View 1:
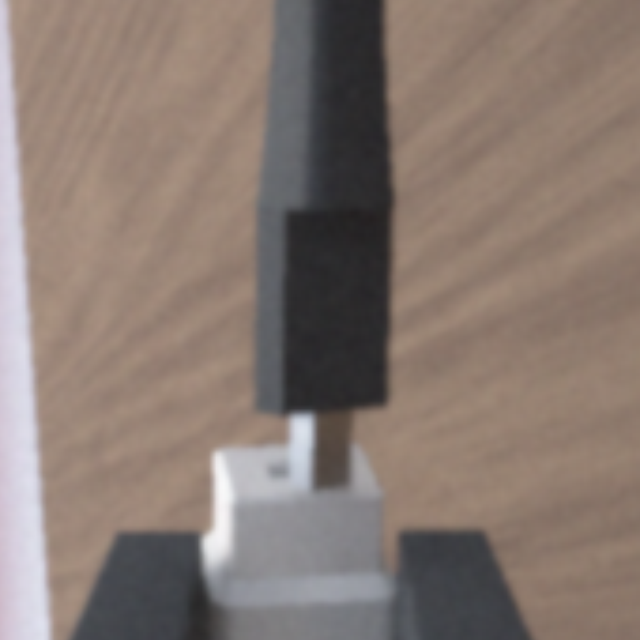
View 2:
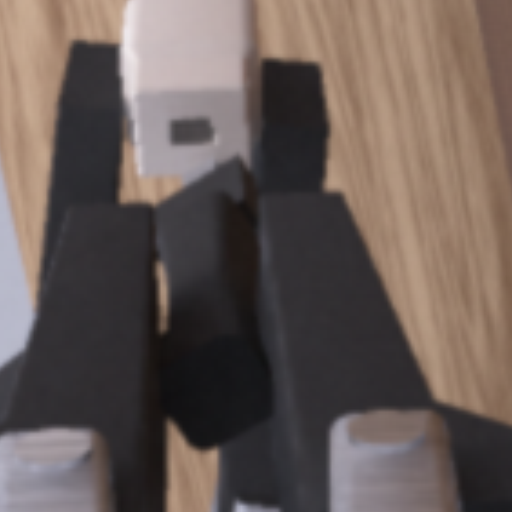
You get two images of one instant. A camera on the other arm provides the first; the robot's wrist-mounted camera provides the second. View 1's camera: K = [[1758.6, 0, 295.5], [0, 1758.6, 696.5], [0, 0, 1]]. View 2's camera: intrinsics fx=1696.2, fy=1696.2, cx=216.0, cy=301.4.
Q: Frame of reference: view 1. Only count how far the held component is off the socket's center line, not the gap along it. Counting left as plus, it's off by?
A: -1.9 mm
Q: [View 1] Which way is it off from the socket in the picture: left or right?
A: Right
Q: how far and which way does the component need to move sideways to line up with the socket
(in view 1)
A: 1.9 mm left
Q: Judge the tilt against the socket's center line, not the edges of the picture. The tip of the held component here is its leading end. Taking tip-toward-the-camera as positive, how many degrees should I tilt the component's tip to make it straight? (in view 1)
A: -13 degrees
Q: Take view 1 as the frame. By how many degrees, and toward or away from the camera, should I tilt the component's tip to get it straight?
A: 13 degrees, away from the camera.
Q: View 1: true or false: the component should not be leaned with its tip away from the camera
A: false
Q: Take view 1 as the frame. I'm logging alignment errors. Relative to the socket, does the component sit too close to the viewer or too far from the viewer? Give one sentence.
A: It sits too close to the viewer.
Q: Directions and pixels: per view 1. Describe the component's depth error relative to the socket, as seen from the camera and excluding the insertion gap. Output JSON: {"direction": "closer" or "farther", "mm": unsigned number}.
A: {"direction": "closer", "mm": 4.9}
